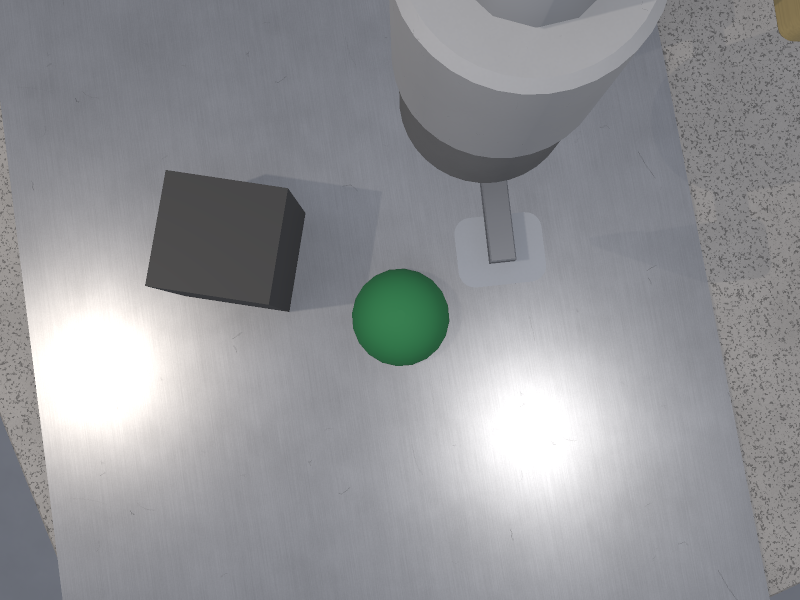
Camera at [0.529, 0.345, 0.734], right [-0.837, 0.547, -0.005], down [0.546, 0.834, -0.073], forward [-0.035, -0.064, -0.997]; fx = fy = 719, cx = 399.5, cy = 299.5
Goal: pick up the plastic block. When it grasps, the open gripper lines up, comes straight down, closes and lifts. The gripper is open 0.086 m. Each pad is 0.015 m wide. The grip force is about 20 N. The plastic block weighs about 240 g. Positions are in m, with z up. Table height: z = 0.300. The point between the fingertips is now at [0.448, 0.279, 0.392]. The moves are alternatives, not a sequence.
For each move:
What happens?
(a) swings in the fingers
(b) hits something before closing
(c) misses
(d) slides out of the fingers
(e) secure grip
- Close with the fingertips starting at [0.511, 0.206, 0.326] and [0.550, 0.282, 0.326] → d
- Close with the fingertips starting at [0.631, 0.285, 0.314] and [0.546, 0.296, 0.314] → d
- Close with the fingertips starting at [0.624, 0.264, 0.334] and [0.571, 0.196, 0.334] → e
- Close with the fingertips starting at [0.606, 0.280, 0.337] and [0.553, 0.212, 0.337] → e
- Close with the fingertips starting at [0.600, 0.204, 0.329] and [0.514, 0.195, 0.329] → d
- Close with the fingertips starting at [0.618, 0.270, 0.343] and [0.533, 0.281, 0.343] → d
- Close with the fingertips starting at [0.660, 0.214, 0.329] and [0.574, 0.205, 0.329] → b
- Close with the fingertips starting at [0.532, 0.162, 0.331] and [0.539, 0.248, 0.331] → b
